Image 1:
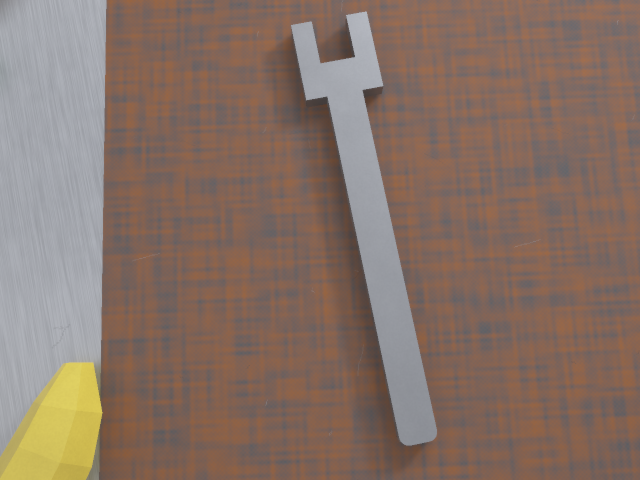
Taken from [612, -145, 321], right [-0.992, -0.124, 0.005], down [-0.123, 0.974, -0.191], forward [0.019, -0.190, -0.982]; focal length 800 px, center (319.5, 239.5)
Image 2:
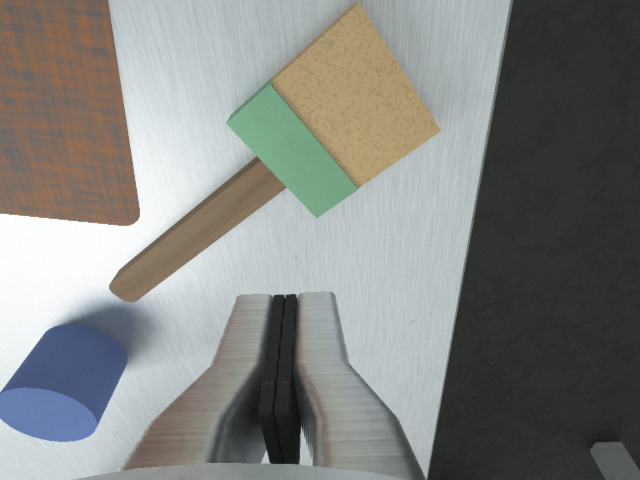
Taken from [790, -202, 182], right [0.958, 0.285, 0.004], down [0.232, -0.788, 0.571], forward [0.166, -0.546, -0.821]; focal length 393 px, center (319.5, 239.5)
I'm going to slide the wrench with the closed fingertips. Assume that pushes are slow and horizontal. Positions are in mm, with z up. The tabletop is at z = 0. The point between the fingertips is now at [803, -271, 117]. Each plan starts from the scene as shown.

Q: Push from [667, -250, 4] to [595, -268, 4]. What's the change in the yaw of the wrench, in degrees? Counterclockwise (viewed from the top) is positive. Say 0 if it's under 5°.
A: -27

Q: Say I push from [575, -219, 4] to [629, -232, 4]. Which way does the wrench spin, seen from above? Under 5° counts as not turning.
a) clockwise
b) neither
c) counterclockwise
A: b

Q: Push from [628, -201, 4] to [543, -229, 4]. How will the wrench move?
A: It slides, and turns counterclockwise by about 40° (seen from above).

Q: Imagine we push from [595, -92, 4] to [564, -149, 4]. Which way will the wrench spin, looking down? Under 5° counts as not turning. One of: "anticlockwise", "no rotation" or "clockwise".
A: anticlockwise

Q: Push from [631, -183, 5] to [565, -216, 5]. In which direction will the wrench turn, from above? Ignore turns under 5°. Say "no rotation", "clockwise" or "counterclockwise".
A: counterclockwise
